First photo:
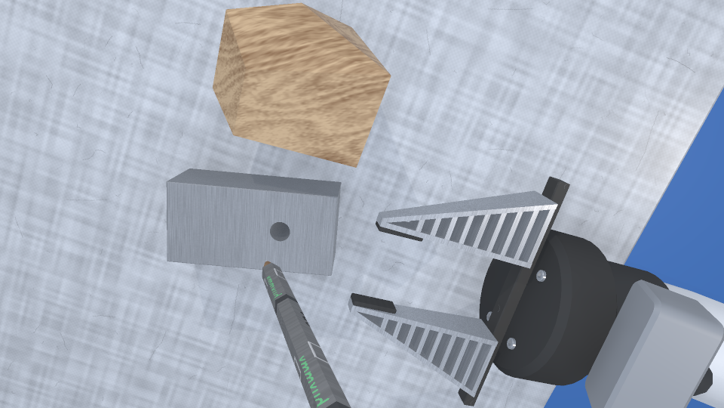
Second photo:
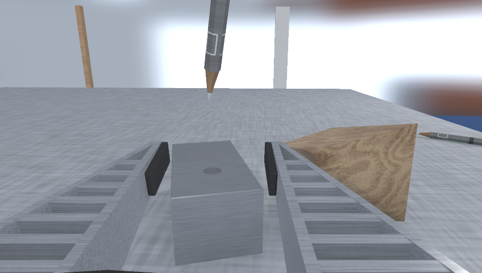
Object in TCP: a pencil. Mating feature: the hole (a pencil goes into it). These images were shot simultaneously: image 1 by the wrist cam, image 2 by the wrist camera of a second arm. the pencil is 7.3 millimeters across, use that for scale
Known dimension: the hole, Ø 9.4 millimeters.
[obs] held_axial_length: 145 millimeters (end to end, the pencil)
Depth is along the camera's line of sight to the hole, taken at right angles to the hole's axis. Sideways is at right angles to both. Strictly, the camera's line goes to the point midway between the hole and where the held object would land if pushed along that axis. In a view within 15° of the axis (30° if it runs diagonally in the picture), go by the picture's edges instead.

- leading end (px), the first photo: (266, 261)
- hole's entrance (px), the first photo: (279, 231)
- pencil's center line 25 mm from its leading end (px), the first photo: (274, 281)
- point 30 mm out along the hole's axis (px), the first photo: (267, 254)
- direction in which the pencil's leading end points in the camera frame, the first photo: [-0.30, -0.17, 0.94]
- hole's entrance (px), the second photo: (212, 170)
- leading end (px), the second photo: (208, 99)
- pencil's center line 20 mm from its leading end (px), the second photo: (213, 56)
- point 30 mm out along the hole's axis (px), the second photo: (210, 111)
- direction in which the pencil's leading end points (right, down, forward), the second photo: [-0.16, 0.85, 0.51]
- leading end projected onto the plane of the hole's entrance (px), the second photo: (211, 171)
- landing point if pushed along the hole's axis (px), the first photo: (280, 233)
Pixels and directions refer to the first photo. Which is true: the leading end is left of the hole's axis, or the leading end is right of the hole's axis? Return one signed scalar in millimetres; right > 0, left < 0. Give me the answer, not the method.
0.7
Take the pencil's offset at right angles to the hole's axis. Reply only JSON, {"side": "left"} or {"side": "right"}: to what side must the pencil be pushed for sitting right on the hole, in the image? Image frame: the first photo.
{"side": "left"}
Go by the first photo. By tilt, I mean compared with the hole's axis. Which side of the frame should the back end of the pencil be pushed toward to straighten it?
Left
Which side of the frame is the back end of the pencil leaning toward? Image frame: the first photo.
Right
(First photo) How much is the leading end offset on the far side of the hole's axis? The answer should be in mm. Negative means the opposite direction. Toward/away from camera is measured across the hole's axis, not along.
0.5
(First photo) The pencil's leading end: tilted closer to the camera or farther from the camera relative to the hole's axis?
farther
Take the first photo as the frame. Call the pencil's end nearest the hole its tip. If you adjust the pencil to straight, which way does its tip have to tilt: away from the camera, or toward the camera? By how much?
Toward the camera, 13 degrees
